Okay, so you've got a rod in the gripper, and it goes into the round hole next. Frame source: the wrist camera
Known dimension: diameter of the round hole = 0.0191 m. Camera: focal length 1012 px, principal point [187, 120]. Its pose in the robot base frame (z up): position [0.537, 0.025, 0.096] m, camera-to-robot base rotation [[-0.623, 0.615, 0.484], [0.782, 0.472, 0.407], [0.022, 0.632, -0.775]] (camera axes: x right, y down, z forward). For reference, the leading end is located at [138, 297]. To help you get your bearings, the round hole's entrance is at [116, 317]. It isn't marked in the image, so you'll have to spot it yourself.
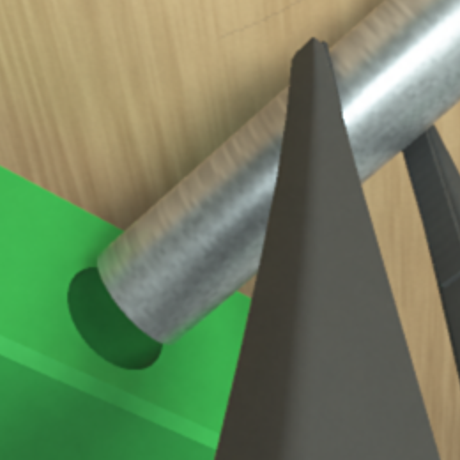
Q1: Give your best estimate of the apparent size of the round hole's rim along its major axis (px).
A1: 118 px
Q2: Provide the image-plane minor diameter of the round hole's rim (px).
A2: 76 px
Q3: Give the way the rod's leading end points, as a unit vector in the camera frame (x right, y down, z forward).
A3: [-0.73, 0.66, 0.19]
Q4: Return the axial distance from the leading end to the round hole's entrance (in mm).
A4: 6.0 mm
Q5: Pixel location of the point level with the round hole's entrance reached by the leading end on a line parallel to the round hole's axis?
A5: [116, 316]
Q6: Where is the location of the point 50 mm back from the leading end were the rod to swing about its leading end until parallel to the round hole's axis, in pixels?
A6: [360, 101]
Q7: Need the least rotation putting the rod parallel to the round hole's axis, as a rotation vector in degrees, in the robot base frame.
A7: [0, 15, 11]
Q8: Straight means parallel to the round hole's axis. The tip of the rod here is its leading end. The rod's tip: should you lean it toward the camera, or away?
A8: away
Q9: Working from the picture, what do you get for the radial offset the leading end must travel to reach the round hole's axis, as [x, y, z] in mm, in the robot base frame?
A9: [0.0, 0.0, 0.0]
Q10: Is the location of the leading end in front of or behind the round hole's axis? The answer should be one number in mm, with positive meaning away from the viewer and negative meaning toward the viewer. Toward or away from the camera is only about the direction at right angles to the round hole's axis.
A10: 0.0
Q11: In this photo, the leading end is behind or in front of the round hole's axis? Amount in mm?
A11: 0.0 mm
